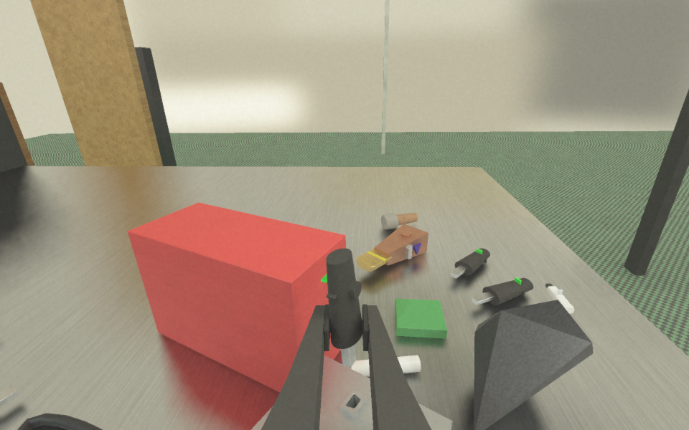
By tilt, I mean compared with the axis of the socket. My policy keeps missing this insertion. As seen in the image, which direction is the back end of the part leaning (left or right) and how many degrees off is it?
Left, 4 degrees
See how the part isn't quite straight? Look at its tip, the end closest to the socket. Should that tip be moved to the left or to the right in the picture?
Left
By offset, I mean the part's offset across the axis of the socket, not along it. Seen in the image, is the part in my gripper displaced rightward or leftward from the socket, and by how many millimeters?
Leftward, 2 mm
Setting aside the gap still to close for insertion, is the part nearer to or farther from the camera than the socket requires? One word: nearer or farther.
farther
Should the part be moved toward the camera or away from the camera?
toward the camera
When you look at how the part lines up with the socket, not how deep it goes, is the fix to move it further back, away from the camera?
No
